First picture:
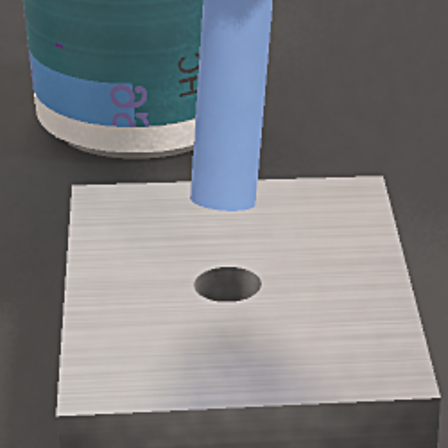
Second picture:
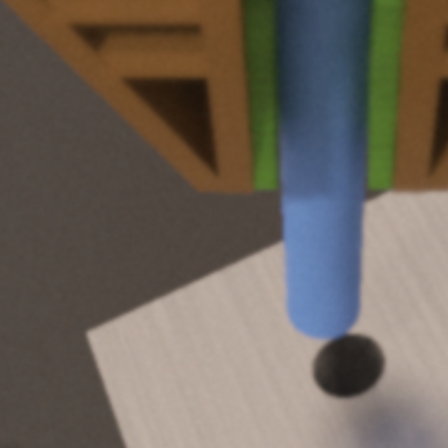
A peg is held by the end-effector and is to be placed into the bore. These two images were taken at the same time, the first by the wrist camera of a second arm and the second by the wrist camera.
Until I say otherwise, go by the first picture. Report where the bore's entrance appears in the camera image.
[227, 284]
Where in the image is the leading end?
[223, 201]
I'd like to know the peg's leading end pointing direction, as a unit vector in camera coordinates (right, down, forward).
[-0.12, 0.89, 0.44]
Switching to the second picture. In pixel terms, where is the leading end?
[323, 307]
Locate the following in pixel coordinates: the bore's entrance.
[348, 365]
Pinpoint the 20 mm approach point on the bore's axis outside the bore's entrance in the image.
[298, 247]
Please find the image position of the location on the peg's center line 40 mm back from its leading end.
[323, 10]
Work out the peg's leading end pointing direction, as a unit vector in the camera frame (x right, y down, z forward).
[0.00, 0.58, 0.81]
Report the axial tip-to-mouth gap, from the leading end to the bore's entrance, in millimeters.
10 mm
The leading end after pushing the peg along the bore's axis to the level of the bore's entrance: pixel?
[347, 364]
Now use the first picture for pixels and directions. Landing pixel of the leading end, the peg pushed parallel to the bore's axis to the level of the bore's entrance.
[226, 284]
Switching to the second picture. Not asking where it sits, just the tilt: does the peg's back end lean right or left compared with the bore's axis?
Right
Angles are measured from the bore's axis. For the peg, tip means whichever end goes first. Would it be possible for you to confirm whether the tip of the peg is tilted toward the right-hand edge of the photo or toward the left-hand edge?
It is tilted toward the left-hand edge.
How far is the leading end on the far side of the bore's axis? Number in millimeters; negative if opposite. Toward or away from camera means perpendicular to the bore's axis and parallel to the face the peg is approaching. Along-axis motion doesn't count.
0
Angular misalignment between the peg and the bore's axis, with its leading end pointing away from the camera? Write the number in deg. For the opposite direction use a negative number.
6
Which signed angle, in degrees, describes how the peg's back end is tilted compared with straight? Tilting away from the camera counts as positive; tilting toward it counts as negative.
-6°
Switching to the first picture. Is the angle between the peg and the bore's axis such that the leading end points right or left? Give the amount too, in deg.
Left, 6°
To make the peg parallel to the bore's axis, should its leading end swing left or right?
Right
